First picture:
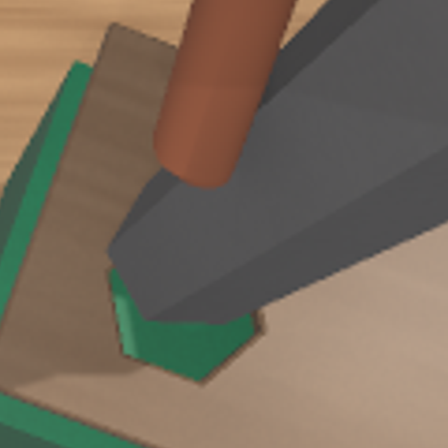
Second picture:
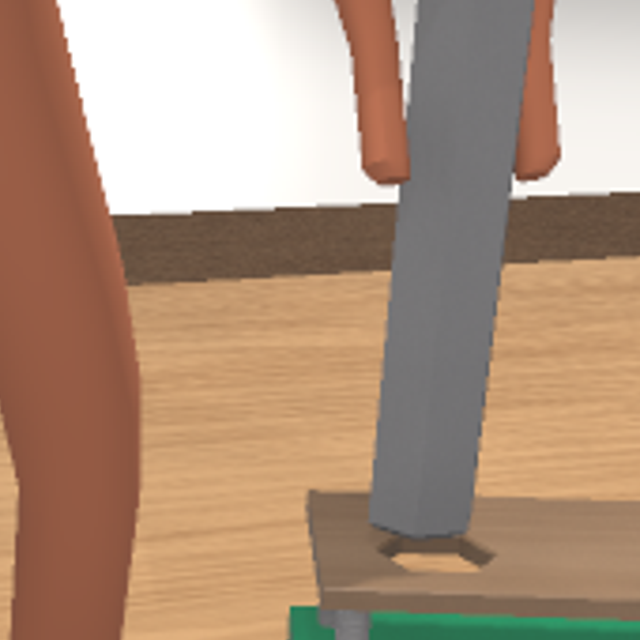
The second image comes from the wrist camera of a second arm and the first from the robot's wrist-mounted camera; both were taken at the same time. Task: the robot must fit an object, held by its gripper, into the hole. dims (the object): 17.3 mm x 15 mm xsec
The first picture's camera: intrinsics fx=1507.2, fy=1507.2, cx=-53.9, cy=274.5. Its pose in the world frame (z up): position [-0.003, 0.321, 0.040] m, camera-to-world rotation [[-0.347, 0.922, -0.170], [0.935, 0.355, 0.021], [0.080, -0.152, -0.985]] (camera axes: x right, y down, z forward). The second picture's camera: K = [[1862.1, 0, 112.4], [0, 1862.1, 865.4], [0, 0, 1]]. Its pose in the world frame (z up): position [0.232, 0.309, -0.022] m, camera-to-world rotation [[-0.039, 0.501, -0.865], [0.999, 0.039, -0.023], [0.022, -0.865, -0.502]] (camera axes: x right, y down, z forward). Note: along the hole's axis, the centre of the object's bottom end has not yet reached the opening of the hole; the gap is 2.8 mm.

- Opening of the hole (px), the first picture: (186, 301)
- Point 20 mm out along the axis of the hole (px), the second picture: (451, 421)
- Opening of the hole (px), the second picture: (436, 551)
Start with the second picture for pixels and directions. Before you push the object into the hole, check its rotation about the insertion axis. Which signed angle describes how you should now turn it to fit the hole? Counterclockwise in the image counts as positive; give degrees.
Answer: -19°
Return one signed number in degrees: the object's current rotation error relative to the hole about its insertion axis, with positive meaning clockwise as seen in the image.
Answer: -19
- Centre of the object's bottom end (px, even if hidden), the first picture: (182, 255)
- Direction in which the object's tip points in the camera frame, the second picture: [-0.02, 0.86, 0.50]
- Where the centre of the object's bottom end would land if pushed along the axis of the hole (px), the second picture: (417, 541)
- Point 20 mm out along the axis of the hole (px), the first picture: (235, 273)
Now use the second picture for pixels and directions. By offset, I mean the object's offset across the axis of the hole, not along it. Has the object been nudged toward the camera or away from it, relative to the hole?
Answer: Away from it
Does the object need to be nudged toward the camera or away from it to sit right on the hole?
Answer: Toward it
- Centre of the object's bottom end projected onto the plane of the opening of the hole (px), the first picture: (176, 259)
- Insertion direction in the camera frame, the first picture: [-0.08, 0.15, 0.99]
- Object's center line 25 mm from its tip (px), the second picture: (437, 360)
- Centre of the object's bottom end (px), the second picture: (419, 524)
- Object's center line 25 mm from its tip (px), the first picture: (246, 210)
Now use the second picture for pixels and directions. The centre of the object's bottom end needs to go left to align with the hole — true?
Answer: No
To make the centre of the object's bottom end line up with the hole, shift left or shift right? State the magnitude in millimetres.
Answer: Right, 3 mm
